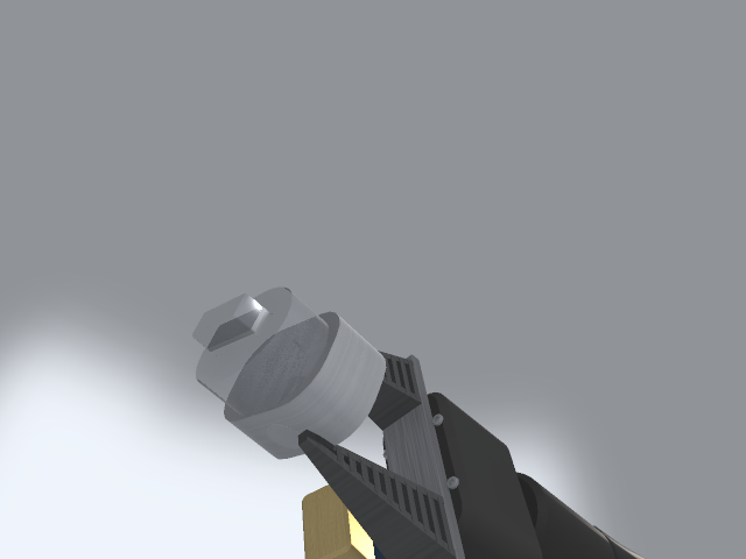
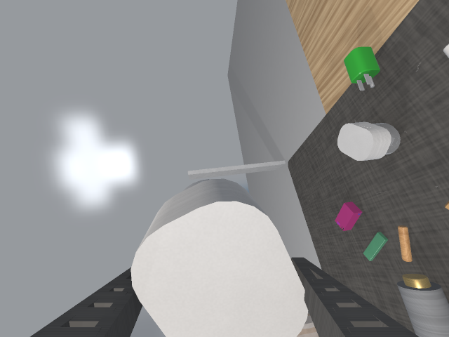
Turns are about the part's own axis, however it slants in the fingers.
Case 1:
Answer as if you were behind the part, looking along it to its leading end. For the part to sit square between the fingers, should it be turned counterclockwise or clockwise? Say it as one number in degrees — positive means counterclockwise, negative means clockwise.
-26
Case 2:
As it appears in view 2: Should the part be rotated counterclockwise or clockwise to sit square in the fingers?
Clockwise
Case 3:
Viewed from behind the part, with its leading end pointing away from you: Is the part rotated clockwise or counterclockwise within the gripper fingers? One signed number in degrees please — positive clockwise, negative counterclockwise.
-26
